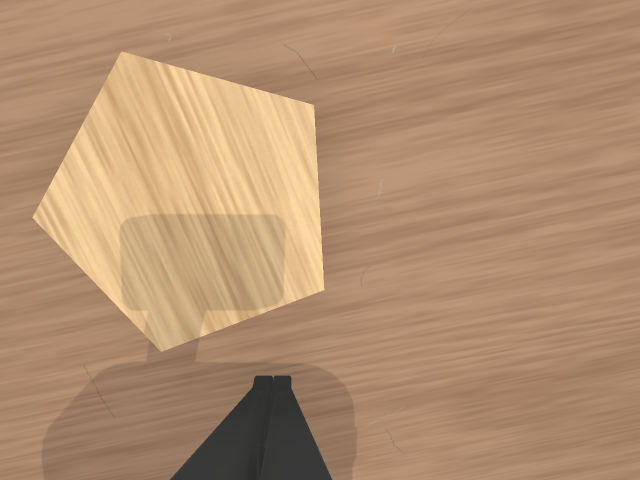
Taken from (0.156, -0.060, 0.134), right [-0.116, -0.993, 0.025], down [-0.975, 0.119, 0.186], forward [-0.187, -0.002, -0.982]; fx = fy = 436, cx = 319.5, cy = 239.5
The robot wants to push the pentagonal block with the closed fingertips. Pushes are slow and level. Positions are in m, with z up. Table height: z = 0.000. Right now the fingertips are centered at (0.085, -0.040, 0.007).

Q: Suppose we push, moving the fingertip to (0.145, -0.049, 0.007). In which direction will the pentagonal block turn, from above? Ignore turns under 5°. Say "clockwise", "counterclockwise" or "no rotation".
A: counterclockwise

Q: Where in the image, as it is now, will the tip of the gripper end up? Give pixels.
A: (276, 199)

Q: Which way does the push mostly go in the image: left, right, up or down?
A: up

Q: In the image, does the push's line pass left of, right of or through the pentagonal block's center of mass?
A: Right of it

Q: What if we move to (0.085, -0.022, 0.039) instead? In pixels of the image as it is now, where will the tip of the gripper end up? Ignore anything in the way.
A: (189, 471)

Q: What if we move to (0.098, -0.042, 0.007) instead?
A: (274, 354)
